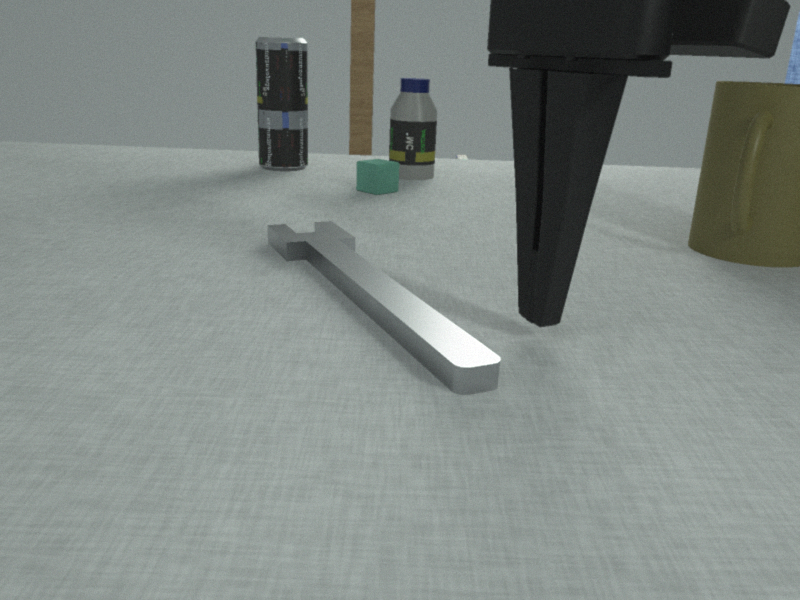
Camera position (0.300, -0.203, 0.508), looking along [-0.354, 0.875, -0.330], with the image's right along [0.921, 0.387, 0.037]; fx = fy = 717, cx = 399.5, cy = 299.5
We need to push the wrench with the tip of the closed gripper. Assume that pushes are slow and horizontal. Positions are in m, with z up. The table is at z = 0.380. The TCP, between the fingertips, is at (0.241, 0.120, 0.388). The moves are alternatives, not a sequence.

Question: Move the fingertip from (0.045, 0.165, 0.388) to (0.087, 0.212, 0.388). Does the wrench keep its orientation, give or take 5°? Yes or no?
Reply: No

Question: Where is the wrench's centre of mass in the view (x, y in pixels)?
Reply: (358, 279)

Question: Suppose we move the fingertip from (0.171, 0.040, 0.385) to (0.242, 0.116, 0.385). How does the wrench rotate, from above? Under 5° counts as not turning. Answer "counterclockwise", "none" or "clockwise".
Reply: counterclockwise

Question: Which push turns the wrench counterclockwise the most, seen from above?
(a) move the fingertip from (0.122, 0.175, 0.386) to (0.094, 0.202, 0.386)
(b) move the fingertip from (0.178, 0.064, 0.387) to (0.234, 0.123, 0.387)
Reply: (b)
